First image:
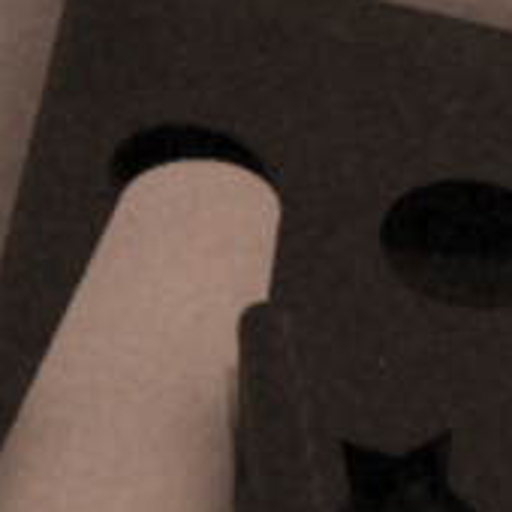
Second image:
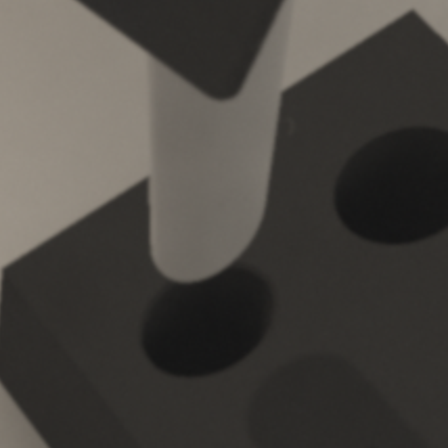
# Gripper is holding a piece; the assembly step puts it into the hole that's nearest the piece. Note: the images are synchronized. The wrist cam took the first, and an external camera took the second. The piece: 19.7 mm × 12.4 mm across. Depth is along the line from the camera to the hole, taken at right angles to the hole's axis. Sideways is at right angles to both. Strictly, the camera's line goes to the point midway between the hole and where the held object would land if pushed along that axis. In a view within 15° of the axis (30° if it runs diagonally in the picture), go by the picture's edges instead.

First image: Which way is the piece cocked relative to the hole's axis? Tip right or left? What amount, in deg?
right, 8.5°
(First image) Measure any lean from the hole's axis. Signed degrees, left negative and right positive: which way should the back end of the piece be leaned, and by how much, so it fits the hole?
+8.5°
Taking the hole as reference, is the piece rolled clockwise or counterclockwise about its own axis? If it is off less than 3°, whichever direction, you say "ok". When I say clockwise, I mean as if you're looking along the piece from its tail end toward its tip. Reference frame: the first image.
counterclockwise
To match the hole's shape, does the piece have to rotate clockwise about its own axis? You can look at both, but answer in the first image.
yes
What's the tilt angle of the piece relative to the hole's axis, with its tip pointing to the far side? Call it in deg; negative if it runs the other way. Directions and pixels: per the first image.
+4.4
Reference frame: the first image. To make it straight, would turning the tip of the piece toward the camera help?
Yes
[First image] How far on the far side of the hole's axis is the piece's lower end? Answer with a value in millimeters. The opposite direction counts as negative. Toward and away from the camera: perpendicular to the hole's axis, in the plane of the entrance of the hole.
-4.7
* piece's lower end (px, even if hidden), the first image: (199, 209)
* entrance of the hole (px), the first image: (190, 181)
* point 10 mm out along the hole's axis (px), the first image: (195, 203)
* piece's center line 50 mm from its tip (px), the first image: (154, 353)
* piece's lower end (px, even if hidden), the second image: (208, 221)
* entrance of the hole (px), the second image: (209, 319)
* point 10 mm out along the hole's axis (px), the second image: (220, 290)
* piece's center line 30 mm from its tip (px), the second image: (214, 126)
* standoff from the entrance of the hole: 26.4 mm
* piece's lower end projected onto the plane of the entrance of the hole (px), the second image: (181, 303)
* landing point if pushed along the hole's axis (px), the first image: (184, 148)
